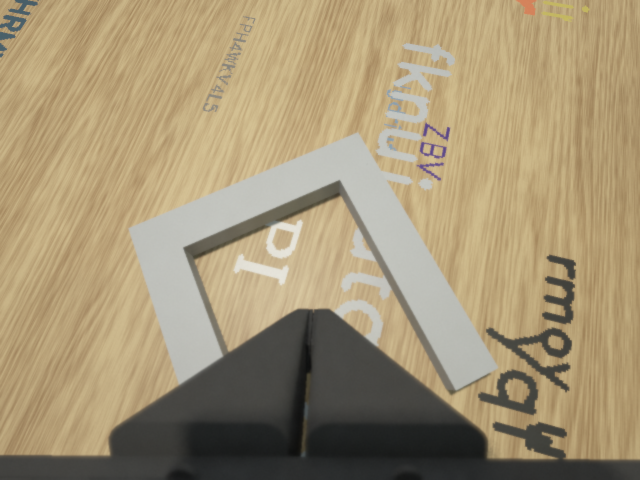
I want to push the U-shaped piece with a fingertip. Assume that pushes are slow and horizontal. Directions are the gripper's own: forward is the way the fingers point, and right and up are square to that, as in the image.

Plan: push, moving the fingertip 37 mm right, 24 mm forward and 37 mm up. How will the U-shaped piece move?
It slides, and turns counterclockwise by about 15° (seen from above).

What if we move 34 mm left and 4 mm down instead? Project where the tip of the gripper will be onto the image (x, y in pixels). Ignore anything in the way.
(222, 330)

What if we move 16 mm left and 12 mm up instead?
(267, 289)

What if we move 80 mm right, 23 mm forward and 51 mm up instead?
(519, 173)
